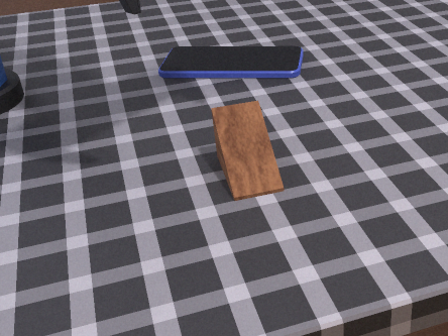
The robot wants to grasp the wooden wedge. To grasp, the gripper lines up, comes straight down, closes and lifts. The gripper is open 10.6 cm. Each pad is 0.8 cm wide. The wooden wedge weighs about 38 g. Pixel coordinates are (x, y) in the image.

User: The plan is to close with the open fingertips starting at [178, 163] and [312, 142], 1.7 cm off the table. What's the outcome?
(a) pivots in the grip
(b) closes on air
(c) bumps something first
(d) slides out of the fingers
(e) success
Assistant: e
